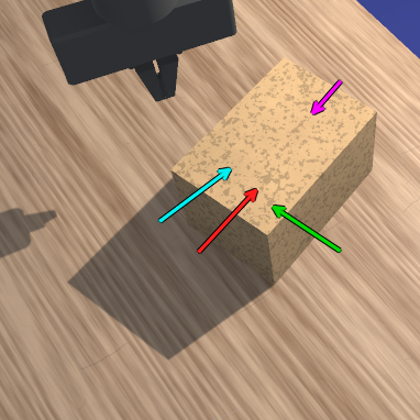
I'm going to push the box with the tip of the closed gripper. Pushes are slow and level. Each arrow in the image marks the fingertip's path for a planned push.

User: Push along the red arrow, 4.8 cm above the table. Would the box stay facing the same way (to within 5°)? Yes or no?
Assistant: Yes
